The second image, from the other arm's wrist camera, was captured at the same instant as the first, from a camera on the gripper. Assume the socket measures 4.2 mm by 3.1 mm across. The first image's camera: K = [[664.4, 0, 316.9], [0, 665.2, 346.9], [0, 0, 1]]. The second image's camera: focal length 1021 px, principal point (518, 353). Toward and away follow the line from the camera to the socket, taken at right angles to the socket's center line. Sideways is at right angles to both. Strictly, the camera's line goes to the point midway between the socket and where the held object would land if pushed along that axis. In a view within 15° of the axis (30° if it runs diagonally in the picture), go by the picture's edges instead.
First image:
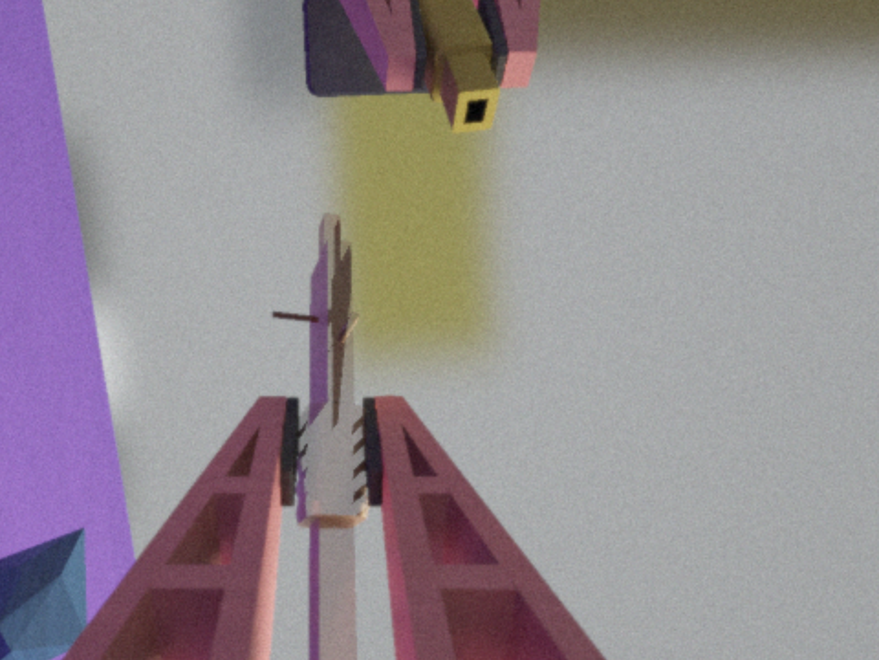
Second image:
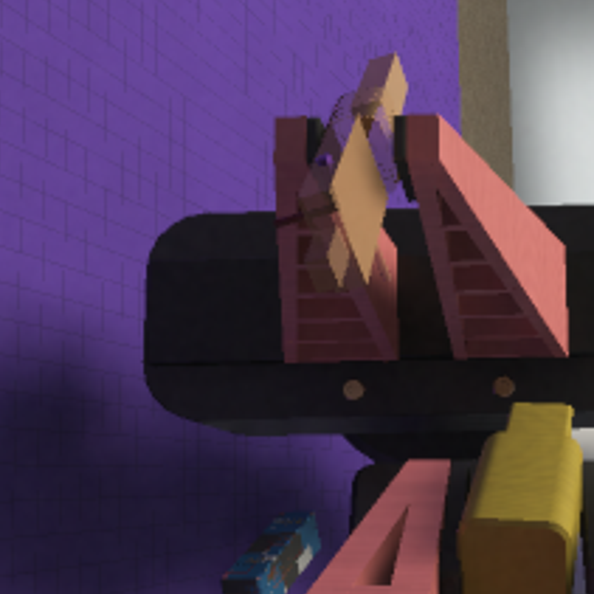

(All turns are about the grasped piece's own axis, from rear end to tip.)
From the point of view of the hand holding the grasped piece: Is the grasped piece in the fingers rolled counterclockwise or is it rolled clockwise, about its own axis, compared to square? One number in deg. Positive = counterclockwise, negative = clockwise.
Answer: -15
